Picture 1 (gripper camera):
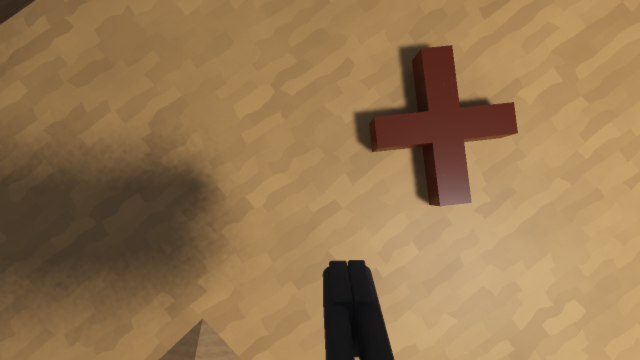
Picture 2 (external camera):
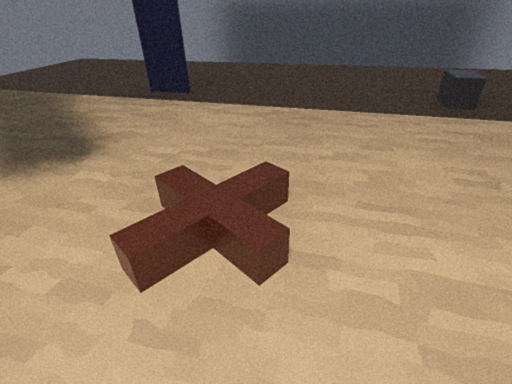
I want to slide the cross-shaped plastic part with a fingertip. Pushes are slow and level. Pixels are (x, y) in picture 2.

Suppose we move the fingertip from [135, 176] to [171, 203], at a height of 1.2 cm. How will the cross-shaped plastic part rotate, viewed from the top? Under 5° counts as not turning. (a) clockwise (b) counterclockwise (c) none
b
